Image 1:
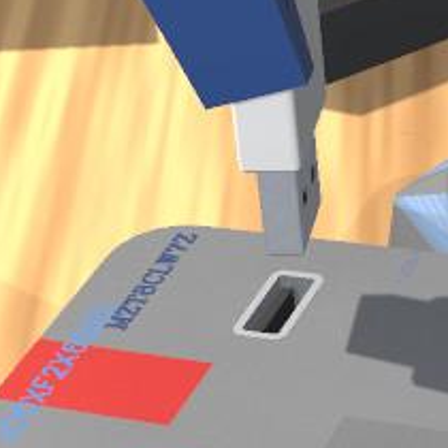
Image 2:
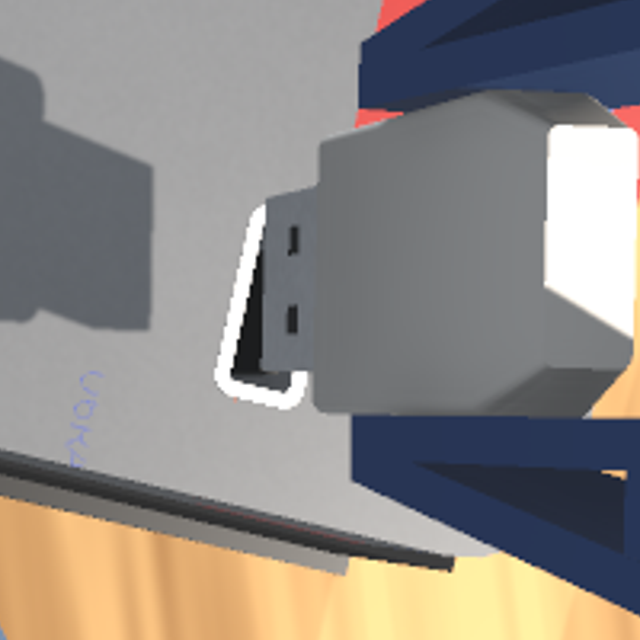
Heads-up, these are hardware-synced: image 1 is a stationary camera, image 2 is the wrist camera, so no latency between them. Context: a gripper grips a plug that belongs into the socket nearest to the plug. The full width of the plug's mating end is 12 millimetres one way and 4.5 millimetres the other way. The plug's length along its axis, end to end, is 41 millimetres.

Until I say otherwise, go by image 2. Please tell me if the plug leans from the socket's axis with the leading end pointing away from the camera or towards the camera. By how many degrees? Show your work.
If it were straight, the plug would be seen about 22° from end-on
It's seen about 22° from end-on
Its rear end leans 22 - 22 = 0°
Answer: 0°
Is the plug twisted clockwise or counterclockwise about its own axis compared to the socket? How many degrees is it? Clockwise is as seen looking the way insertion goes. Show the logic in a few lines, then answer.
Across its leading end, its midline runs from (291, 371) to (295, 198)
Matched to the socket, that would run from (274, 369) to (312, 200)
So it's rolled about 12° counterclockwise
Answer: Counterclockwise, 12°
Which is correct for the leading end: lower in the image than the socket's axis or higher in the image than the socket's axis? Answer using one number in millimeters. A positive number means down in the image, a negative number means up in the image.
-1.4
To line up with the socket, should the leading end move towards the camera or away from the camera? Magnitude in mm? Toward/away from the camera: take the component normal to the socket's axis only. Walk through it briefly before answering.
Image 2: leading end at (293, 285), socket at (276, 306)
Image 1: leading end at (294, 228), socket at (278, 304)
Let g be the gap along the axis, d the offset away from image 2's camera, and s the offset downward in image 2
s ≈ -1.4 mm
In image 2 it looks 1.3 mm out along the axis: 0.37 g + 0.93 d + 0.01 s = 1.3
In image 1 it looks 8.4 mm out along the axis: 0.84 g + 0.05 d + 0.54 s = 8.4
Solving: g = 11.1 mm, d = -3.0 mm
Answer: Away, 3.0 mm
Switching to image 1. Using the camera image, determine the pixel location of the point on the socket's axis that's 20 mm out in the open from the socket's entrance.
(260, 157)
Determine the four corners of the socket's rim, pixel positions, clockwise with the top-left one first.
(280, 274), (316, 279), (277, 334), (240, 329)
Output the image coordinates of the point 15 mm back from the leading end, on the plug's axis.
(281, 112)
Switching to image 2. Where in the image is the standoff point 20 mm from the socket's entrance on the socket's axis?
(391, 293)
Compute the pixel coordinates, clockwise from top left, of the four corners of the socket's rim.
(264, 218), (324, 233), (288, 394), (228, 379)
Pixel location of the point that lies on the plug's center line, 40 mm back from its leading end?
(584, 248)
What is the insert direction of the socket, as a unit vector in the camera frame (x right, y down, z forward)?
[-0.16, 0.00, 0.99]
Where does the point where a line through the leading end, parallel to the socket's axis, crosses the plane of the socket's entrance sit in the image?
(236, 293)
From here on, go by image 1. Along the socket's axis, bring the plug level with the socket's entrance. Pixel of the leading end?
(303, 308)
